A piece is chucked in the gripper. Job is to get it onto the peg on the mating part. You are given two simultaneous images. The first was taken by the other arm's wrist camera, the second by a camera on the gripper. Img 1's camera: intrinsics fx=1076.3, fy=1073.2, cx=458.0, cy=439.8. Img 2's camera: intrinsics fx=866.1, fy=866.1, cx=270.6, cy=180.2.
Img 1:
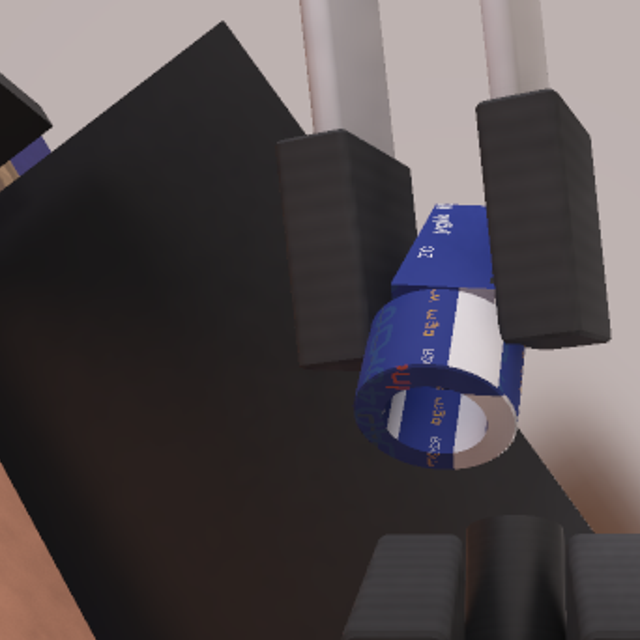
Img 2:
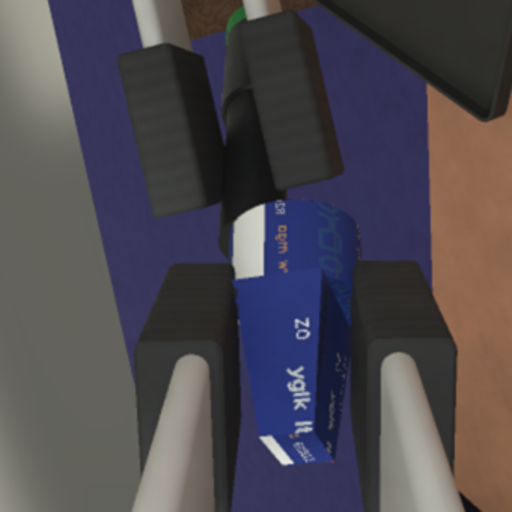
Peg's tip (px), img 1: (514, 531)
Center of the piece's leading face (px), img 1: (434, 421)
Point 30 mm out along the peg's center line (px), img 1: (513, 323)
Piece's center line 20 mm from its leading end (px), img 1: (452, 306)
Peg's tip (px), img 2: (253, 242)
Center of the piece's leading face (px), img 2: (294, 235)
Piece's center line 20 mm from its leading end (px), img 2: (296, 354)
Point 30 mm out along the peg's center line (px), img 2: (250, 380)
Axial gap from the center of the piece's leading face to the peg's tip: 11.1 mm
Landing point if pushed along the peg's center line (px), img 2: (293, 190)
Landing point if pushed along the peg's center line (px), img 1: (432, 506)

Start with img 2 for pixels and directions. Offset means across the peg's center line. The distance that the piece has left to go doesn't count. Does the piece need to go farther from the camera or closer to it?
Farther from the camera, by 11.5 mm.

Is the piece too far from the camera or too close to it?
Too close to the camera, by 11.5 mm.

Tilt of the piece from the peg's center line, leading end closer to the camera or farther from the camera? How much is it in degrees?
15° closer

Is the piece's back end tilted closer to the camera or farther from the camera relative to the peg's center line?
Farther

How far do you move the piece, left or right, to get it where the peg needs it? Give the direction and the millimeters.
6.8 mm left

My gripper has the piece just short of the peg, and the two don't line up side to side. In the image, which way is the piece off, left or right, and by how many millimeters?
Right, 6.8 mm

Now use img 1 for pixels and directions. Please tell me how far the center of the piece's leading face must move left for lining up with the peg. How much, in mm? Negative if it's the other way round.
-10.0

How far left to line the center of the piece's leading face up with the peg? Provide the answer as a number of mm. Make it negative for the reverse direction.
-10.0
